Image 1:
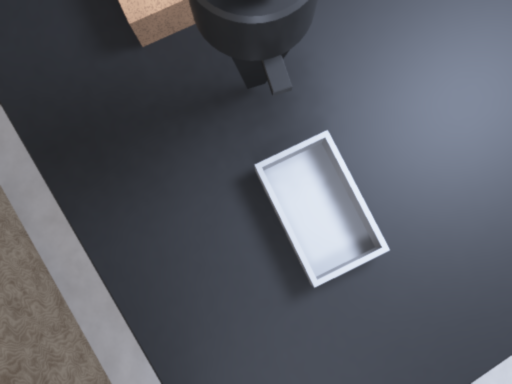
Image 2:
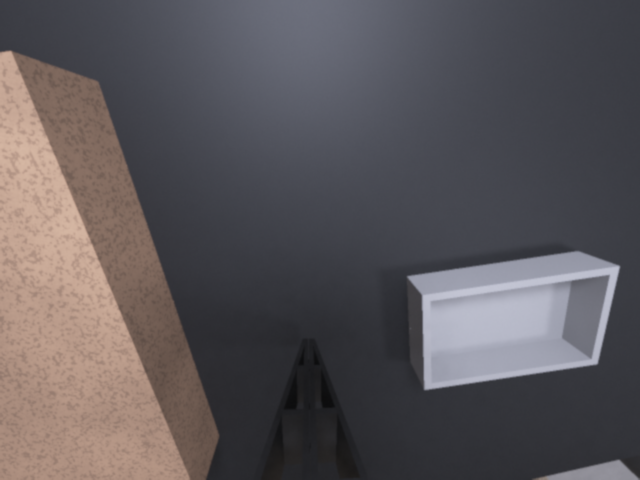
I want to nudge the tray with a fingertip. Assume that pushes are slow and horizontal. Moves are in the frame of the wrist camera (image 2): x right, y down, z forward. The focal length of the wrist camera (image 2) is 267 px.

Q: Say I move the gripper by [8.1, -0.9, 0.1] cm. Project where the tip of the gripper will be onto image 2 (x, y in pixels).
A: [450, 332]

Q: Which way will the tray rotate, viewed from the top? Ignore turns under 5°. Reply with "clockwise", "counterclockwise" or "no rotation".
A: no rotation
